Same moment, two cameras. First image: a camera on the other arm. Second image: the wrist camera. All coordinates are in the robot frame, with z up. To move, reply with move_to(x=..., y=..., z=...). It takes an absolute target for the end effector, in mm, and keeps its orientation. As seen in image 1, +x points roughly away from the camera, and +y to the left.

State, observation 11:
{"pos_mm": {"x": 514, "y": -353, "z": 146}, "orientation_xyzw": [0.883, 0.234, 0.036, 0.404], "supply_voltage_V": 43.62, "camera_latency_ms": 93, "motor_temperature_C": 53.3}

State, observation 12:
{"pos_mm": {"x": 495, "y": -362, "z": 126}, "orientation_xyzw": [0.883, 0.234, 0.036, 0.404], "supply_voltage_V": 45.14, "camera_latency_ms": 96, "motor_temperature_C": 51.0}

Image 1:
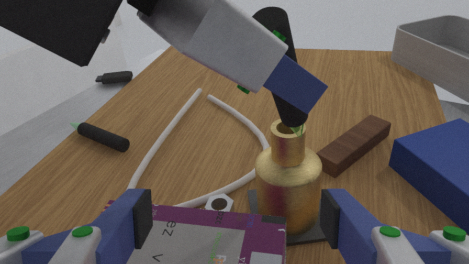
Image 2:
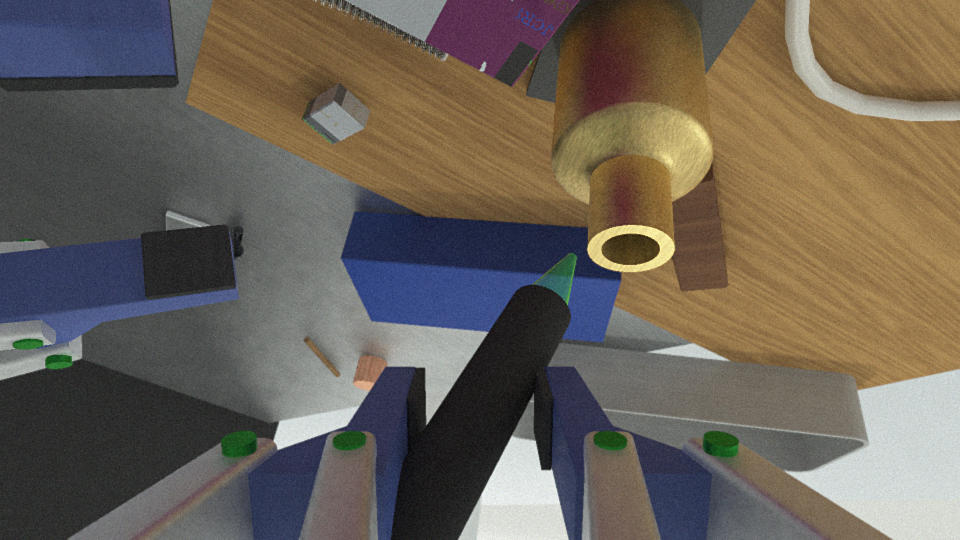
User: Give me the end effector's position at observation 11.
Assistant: {"x": 514, "y": -353, "z": 146}
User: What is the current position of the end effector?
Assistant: {"x": 495, "y": -362, "z": 126}
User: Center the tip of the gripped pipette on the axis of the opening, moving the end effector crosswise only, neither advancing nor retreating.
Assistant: move_to(x=507, y=-355, z=126)
